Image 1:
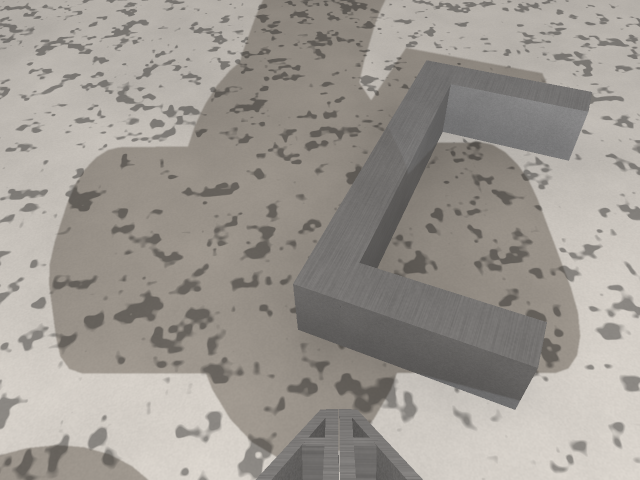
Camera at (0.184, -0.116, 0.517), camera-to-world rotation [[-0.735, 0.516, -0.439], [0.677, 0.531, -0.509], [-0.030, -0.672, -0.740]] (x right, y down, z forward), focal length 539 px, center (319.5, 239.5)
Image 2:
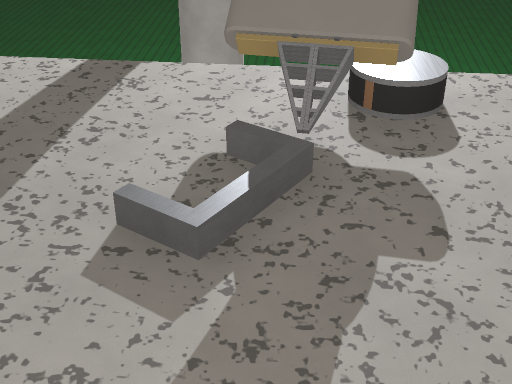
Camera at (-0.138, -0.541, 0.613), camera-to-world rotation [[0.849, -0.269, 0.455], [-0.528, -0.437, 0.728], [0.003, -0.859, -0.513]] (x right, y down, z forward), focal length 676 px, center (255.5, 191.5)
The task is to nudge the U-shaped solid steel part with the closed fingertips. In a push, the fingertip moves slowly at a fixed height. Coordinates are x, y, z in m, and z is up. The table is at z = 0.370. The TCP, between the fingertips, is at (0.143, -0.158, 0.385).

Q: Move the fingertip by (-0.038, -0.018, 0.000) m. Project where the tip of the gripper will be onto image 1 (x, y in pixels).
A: (388, 294)

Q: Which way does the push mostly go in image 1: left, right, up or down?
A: up

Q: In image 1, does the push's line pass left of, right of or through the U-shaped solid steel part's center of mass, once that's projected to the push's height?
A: Through it

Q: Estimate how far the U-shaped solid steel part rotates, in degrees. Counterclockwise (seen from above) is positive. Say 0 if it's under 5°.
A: 0

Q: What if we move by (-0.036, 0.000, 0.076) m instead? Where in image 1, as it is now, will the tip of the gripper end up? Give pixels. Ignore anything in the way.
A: (481, 106)

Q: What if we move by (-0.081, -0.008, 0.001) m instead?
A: (498, 236)

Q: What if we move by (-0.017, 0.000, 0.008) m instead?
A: (385, 361)
